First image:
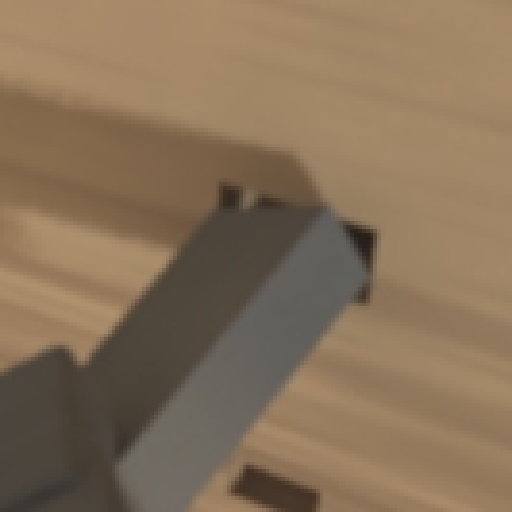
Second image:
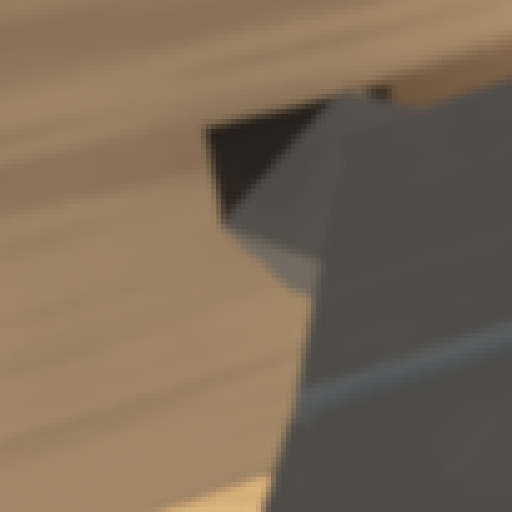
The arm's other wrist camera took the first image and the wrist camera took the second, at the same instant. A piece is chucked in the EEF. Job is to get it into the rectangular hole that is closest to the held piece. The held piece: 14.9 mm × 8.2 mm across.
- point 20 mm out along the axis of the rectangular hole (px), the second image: x=404, y=244
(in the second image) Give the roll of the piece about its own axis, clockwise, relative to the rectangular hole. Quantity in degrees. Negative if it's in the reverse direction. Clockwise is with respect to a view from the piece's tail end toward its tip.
-31.1
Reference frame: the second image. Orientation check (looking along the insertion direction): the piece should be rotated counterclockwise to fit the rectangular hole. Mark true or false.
False
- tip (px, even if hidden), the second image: x=312, y=189
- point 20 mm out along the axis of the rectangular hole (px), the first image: x=196, y=384
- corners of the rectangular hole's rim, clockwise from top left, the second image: x=202, y=127, x=388, y=82, x=402, y=179, x=222, y=228
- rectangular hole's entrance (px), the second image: x=306, y=154
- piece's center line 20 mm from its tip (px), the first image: x=165, y=395
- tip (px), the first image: x=292, y=239
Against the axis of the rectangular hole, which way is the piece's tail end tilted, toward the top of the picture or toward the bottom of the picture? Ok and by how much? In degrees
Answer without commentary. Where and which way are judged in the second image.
up, 10.0 degrees
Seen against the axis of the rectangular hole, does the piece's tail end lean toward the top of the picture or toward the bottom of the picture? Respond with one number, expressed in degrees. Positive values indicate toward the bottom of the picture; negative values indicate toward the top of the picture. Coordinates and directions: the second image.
-10.0
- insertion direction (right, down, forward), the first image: [0.51, -0.71, 0.48]
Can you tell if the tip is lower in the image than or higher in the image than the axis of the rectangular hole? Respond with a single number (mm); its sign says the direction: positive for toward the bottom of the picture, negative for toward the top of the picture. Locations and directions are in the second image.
+2
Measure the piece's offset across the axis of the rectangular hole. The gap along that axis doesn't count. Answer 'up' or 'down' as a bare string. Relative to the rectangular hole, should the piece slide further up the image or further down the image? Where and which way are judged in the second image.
up
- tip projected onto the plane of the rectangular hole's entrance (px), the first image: x=300, y=226
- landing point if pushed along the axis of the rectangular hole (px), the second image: x=304, y=181
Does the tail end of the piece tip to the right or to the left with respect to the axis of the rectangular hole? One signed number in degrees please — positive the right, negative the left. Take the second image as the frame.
+8.1
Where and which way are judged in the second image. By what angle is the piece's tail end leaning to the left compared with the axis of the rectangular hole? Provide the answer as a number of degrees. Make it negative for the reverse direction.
-8.1
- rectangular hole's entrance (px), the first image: x=293, y=244
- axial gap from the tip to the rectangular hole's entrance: 2 mm
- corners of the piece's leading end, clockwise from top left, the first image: x=221, y=210, x=331, y=205, x=367, y=269, x=257, y=269
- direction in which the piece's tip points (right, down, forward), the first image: [0.61, -0.74, 0.28]
